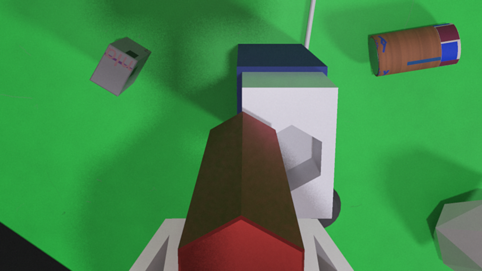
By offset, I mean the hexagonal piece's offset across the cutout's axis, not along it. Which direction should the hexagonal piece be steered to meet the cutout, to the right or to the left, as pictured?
It should be steered to the right.

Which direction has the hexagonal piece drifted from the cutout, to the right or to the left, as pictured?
It has drifted to the left.

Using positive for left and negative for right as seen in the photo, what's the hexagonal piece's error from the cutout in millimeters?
+17 mm

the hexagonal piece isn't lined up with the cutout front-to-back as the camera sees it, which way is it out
forward, toward the camera

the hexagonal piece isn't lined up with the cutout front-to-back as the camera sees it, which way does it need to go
back, away from the camera
